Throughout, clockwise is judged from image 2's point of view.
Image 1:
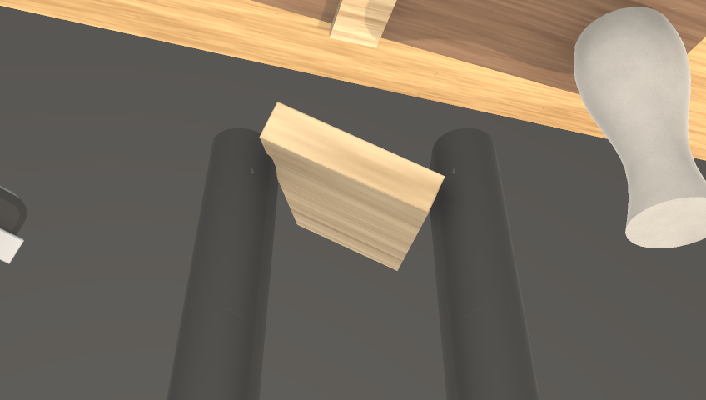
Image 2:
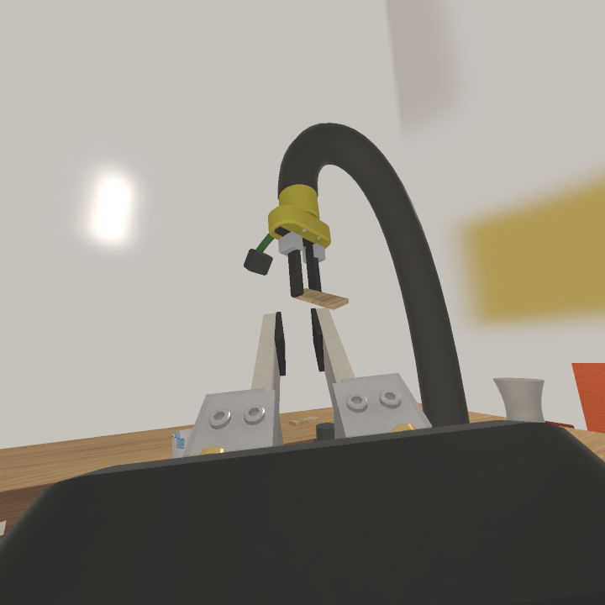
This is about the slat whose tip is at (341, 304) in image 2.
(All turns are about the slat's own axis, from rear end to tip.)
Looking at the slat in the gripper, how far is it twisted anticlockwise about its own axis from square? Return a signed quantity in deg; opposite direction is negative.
25
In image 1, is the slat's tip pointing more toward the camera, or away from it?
Away
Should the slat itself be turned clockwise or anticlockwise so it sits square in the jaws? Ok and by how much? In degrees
Clockwise, 25°
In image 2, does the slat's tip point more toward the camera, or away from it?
Toward
